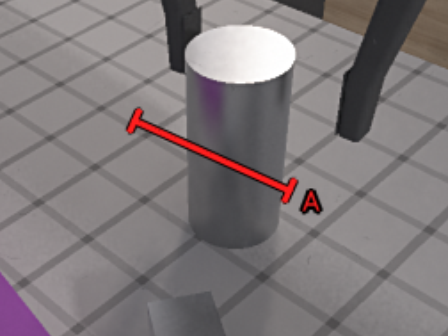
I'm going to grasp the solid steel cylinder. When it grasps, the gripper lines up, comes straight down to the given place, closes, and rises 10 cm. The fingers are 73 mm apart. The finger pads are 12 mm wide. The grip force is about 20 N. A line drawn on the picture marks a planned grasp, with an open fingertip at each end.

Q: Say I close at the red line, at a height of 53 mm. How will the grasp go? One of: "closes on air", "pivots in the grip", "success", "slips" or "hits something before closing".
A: slips
